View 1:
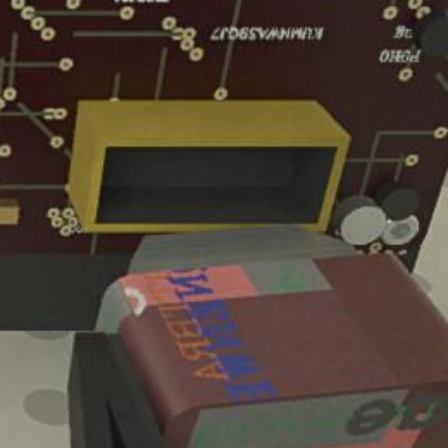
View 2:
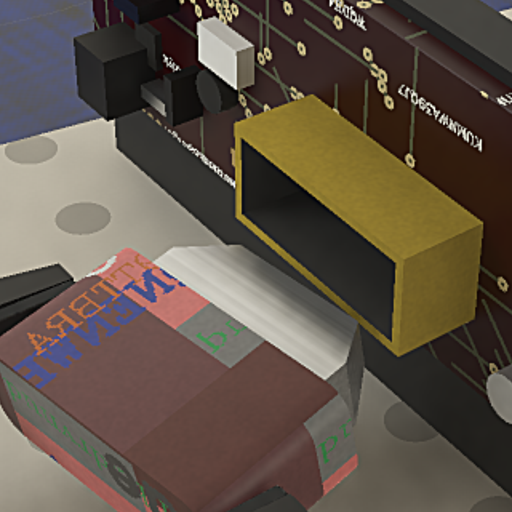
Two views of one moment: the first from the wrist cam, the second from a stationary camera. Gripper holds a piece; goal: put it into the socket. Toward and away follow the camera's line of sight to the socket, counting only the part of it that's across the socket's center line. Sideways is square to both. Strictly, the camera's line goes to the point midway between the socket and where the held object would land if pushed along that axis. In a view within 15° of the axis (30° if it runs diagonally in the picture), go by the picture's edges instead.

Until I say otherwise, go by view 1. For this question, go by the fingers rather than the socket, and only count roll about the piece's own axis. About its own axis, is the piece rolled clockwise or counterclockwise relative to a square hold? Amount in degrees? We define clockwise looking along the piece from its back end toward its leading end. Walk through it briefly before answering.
Across its leading end, its midline runs from x=139, y=256 to x=282, y=244
Square in the fingers, that would run from x=139, y=257 to x=282, y=244
So it's rolled about 1° clockwise
=> 1 degree clockwise
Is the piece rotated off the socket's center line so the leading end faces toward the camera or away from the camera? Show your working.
Leading end at x=211, y=250
30 mm back along its center line: x=309, y=411
If it were straight, that would be at x=288, y=381
The difference has a component of 41.1 px away from the camera
At about 6.22 px/mm, that's 41.1 / 6.22 = 6.6 mm
Its back end leans asin(6.6 / 30) = 13° that way, so its leading end points toward the camera
=> Toward
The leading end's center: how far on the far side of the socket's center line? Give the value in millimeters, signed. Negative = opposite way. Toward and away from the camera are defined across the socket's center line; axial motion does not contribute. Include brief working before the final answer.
View 1: leading end at x=211, y=250, socket at x=214, y=185
View 2: leading end at x=301, y=303, socket at x=314, y=237
Let g be the gap along the axis, d the offset away from view 1's camera, and s the offset to the right in view 1
s ≈ -5.0 mm
In view 1 it looks 7.8 mm out along the axis: 0.56 g + 0.83 d + 0.02 s = 7.8
In view 2 it looks 4.9 mm out along the axis: 0.88 g + 0.07 d - 0.47 s = 4.9
Solving: g = 2.3 mm, d = 8.0 mm
=> 8.0
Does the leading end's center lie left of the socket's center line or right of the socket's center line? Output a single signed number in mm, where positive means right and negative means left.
-5.0
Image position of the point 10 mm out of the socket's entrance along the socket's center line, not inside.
x=237, y=221
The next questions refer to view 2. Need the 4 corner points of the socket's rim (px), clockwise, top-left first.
x=240, y=137, x=395, y=262, x=391, y=342, x=241, y=214
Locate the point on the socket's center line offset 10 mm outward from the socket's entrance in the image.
x=248, y=265
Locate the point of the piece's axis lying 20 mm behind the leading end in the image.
x=184, y=396
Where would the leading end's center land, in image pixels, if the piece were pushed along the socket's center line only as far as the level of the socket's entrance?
x=316, y=297
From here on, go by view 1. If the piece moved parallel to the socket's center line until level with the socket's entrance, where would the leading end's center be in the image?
x=206, y=242
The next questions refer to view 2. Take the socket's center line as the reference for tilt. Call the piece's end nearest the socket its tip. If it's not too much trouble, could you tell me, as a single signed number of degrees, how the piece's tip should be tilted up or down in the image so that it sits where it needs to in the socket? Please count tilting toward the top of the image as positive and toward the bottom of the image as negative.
-13°
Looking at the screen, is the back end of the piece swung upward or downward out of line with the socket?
downward
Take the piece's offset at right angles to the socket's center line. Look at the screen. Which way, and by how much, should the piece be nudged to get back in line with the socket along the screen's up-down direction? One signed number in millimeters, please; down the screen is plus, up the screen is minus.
-7.1 mm
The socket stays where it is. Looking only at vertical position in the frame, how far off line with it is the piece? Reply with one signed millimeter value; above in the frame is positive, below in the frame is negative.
-7.1 mm
